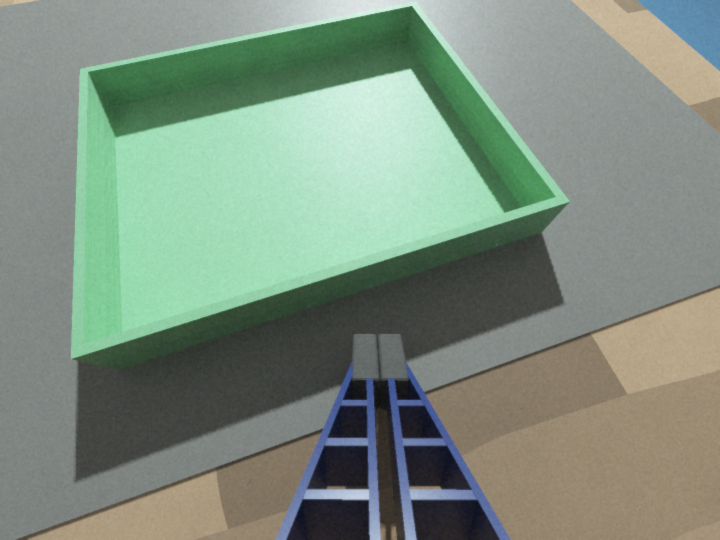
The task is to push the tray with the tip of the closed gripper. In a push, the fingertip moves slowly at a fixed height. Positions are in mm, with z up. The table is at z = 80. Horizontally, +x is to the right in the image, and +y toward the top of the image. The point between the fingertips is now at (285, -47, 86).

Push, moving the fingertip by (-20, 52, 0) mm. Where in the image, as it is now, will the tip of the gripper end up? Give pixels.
(330, 235)

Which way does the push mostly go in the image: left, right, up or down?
up

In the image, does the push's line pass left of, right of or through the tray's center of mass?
Through it

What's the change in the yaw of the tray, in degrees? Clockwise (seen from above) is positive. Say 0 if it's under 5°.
0

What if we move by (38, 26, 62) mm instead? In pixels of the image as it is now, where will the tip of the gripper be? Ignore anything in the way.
(532, 193)
